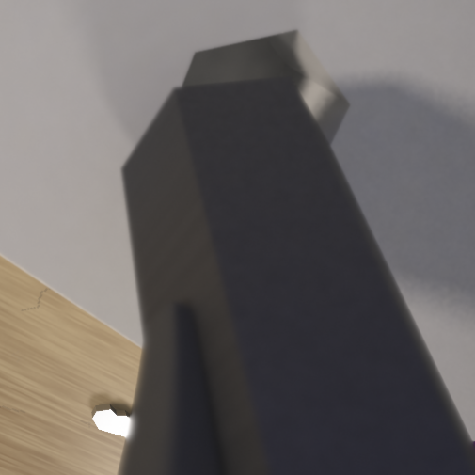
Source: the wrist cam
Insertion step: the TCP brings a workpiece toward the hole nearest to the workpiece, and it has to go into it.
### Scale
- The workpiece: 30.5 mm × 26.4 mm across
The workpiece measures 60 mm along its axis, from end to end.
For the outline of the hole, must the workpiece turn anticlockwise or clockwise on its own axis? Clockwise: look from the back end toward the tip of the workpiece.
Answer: Anticlockwise
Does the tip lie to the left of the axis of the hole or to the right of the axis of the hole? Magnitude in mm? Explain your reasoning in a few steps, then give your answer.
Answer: Tip at (226, 158), hole at (254, 126)
Gap along the axis ≈ 7.9 mm
Pushed straight in, it lands at (211, 139)
Its miss has a component of 42.5 px to the left
Scale that way ≈ 6.25 px/mm
Offset = 42.5 / 6.25 = 6.8 mm
So: 6.8 mm left
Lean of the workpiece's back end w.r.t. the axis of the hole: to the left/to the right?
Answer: Left
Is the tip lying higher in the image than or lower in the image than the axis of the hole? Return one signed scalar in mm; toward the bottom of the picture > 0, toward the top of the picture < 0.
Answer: 1.7
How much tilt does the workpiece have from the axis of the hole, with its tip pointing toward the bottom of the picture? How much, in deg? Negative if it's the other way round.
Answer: -20
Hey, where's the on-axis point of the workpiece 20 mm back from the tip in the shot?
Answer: (259, 265)
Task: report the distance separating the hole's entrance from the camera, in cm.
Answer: 10.7 cm
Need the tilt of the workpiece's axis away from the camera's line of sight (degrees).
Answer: 43
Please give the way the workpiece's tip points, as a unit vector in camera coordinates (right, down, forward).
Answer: [-0.09, -0.70, 0.71]
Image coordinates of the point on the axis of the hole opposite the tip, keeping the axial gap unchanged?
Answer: (272, 144)
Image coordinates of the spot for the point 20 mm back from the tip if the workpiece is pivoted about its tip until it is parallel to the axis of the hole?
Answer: (277, 219)
